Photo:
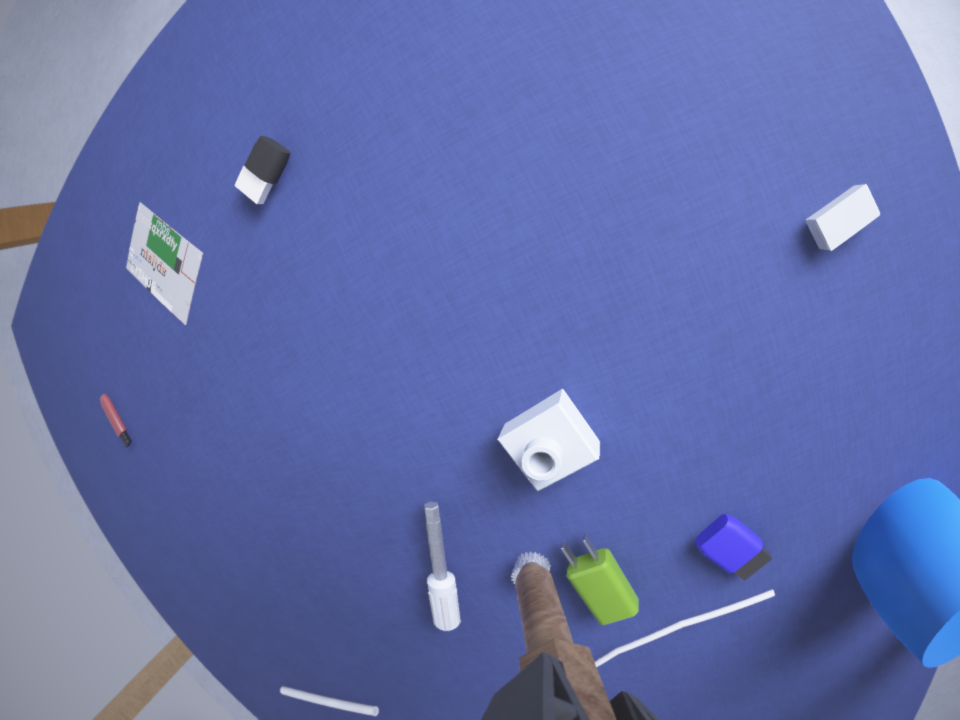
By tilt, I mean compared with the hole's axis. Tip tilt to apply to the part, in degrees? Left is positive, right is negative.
-13°
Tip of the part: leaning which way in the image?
Left
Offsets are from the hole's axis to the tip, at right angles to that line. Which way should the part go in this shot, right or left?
It should go left.
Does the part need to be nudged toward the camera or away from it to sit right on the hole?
Away from it
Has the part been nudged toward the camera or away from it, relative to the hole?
Toward it
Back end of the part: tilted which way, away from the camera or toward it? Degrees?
Toward the camera, 17°
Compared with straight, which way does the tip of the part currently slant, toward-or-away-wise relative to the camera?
Away from the camera
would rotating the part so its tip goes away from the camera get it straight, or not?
no
